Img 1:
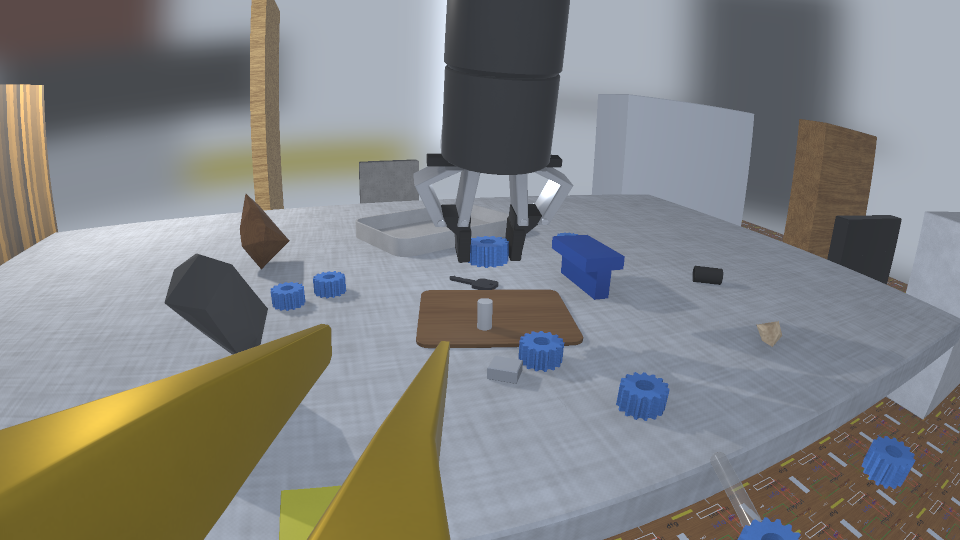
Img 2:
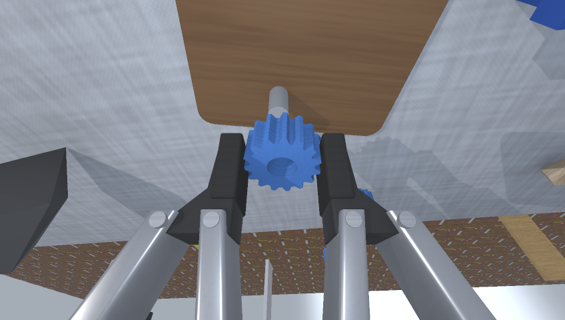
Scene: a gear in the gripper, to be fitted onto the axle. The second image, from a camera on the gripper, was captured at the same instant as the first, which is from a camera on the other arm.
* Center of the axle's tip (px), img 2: [278, 115]
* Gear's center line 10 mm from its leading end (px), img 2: [282, 159]
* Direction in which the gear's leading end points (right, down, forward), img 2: [0.03, -0.73, 0.69]
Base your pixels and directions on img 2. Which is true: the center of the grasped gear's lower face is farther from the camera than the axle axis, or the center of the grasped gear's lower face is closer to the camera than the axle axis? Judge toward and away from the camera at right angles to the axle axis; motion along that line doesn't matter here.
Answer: Closer
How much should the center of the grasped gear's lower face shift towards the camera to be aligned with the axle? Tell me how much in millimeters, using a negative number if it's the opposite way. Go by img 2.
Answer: -6.8
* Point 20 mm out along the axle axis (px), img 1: [485, 275]
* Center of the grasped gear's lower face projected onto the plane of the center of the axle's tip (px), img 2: [283, 104]
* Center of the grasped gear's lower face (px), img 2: [283, 141]
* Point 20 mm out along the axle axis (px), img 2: [277, 140]
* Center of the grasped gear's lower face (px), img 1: [487, 261]
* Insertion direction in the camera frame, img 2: [0.00, -0.72, 0.69]
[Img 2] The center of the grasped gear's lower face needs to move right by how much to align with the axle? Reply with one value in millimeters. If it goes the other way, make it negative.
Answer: -2.4
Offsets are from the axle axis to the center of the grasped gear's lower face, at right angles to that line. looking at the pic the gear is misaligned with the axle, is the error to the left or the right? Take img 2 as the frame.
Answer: to the right
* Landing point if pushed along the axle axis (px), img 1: [486, 297]
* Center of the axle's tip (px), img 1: [485, 301]
